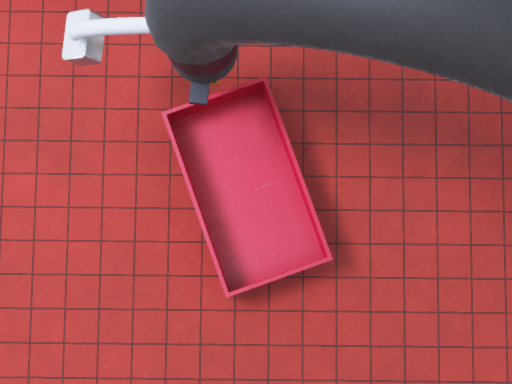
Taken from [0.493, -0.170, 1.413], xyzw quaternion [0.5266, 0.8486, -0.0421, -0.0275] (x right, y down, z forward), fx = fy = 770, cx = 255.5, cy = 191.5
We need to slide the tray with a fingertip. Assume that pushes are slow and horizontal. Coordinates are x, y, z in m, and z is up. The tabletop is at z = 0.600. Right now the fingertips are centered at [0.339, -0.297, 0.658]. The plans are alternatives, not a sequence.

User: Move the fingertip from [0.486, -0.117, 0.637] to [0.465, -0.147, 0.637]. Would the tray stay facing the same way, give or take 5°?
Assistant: Yes.

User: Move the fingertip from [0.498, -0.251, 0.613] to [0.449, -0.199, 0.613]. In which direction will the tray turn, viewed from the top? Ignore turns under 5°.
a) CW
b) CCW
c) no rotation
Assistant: b

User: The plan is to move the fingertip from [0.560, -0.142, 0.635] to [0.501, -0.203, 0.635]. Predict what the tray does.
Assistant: It slides, and turns clockwise by about 10° (seen from above).

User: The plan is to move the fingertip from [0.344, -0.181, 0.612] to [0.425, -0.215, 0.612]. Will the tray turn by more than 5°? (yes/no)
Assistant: no

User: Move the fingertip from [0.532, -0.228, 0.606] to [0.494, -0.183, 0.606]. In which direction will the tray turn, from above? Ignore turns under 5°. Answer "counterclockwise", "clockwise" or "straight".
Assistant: counterclockwise

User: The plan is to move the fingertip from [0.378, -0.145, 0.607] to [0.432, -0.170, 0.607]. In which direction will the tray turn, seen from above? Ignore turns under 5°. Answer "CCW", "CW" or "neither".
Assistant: CW

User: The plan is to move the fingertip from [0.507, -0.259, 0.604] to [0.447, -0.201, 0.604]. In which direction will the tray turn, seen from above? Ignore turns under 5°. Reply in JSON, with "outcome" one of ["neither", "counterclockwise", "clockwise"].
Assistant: {"outcome": "counterclockwise"}

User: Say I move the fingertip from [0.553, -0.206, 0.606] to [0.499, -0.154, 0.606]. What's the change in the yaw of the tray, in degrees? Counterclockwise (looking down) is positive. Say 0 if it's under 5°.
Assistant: 22
